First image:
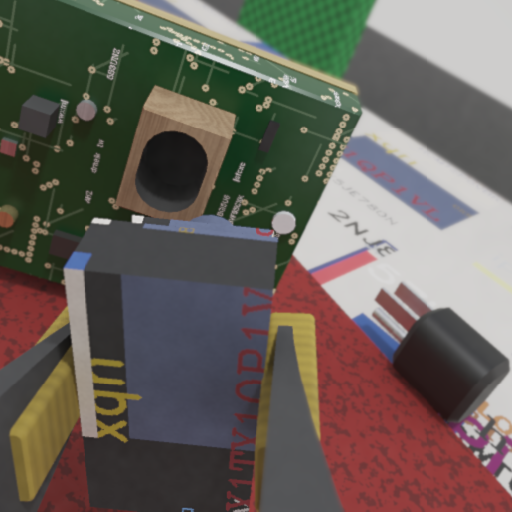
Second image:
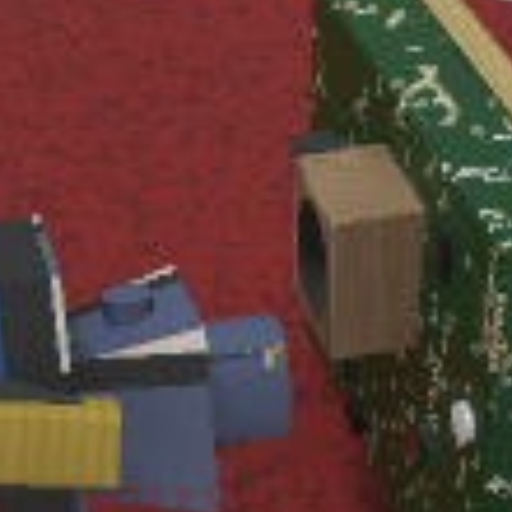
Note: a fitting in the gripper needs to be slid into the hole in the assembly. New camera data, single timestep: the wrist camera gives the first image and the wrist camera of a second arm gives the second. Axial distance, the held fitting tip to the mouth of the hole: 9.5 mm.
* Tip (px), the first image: (210,251)
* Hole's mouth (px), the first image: (171,173)
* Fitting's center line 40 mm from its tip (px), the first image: (179,371)
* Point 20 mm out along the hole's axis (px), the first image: (156,215)
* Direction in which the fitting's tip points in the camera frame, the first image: [0.05, -0.51, 0.86]
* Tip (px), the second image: (281,375)
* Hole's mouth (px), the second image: (311,259)
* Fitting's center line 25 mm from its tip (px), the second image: (131,396)
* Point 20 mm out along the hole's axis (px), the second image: (195,278)
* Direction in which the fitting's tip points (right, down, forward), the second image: [0.99, -0.14, 0.09]
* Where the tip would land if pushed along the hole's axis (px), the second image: (336,365)
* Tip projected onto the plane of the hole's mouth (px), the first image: (214,230)
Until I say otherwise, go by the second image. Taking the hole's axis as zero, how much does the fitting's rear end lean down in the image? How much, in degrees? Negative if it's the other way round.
-2
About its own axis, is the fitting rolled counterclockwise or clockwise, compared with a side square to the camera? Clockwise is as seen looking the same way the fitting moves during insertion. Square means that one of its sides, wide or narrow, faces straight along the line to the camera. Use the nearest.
Clockwise
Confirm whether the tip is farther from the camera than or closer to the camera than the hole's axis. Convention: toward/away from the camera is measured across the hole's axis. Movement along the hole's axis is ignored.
Closer
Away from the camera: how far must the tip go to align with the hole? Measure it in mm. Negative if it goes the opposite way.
4.3
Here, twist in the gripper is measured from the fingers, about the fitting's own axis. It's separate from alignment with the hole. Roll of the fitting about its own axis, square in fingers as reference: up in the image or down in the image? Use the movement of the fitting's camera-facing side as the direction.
Down
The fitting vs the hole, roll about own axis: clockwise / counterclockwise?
Counterclockwise
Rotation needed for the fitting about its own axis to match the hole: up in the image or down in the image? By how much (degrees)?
Down, 16°
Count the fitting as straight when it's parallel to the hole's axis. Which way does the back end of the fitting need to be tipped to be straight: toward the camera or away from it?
The back end needs to be tipped toward the camera.
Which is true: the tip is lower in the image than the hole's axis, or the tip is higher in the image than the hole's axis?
Lower
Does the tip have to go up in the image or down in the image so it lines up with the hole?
Up
